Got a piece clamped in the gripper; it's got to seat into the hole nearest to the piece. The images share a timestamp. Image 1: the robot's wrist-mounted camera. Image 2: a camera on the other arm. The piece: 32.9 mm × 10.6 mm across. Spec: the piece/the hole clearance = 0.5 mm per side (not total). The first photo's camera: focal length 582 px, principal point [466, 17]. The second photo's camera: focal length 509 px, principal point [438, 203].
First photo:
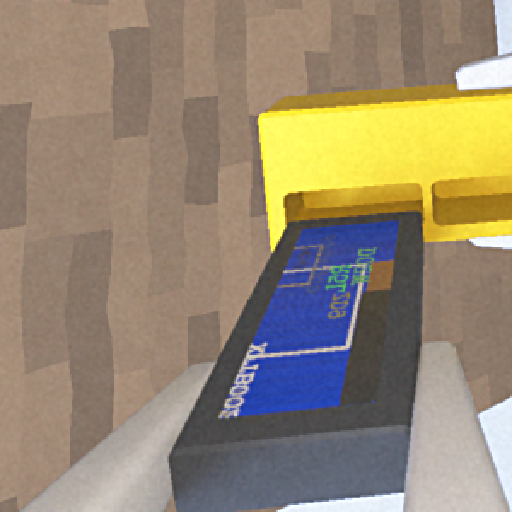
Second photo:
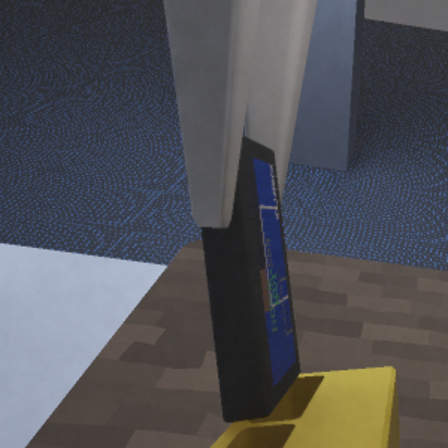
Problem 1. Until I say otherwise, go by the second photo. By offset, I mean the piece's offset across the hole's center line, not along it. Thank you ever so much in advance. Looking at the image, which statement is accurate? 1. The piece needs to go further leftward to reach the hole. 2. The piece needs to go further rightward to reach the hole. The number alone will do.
2
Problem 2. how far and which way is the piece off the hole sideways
6 mm left
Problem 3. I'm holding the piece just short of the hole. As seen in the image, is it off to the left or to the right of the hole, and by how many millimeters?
To the left, 6 mm
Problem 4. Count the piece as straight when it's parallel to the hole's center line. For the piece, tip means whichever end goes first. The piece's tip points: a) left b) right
b
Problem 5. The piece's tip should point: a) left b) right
a
